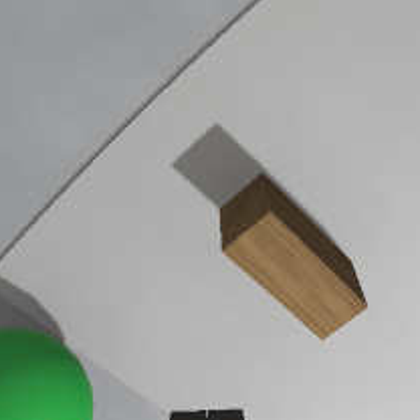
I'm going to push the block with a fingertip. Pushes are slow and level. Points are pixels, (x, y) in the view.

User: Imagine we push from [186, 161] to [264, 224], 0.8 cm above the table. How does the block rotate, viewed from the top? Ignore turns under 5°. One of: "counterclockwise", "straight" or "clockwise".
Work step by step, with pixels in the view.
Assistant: In the view, it goes mostly right.
The center of mass is at [293, 257]. Projected to the push's height, it's at [290, 245].
The push's line passes through the center of mass.
Pushing right, through the center of mass, slides it with almost no turn.
Answer: straight
